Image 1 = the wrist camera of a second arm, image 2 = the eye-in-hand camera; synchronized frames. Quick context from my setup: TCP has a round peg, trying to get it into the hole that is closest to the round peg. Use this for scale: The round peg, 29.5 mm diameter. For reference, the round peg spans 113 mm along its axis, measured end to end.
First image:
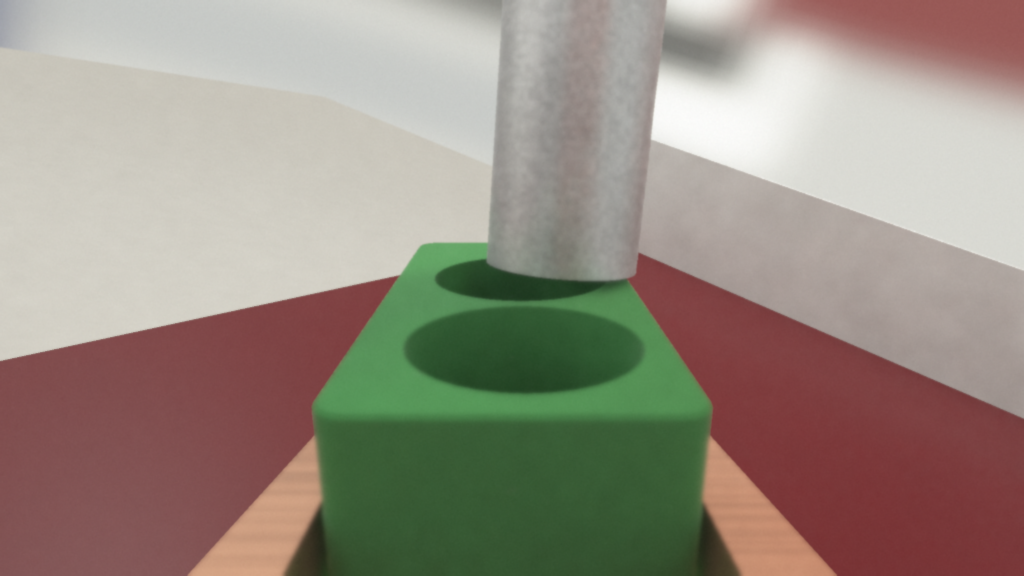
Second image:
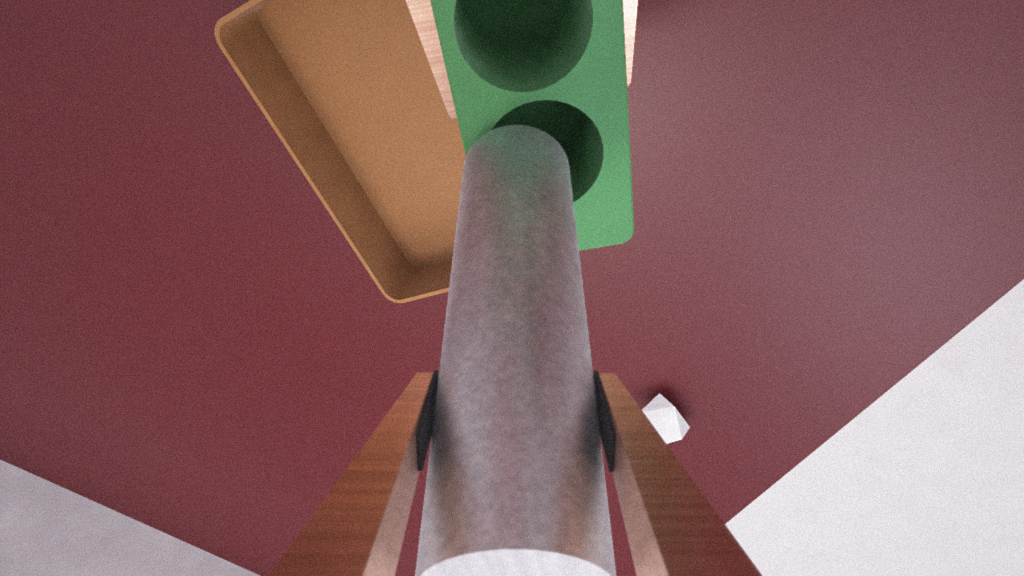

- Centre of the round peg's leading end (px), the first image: (560, 265)
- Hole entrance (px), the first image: (520, 276)
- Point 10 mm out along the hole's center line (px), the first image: (520, 225)
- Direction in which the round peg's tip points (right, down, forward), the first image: [-0.07, 0.97, 0.22]
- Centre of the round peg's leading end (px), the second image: (516, 173)
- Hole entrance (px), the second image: (543, 159)
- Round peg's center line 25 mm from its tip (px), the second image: (516, 227)
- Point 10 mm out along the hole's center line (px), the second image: (546, 176)
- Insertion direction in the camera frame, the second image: [-0.05, -0.62, 0.78]
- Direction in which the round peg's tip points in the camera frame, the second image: [0.01, -0.69, 0.73]
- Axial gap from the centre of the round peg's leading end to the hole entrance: 1.6 mm
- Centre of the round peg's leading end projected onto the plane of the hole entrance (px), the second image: (515, 170)
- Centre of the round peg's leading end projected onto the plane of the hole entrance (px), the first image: (560, 273)
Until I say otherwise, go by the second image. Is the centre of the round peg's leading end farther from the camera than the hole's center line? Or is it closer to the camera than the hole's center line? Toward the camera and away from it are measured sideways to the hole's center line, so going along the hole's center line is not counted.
Farther
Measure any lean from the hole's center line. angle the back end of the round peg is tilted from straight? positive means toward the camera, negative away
-4°
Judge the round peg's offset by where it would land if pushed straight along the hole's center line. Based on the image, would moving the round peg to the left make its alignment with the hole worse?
Yes
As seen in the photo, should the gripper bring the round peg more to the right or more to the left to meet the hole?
It should bring it more to the right.
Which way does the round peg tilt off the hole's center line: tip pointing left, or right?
Right
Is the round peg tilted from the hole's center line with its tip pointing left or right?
Right
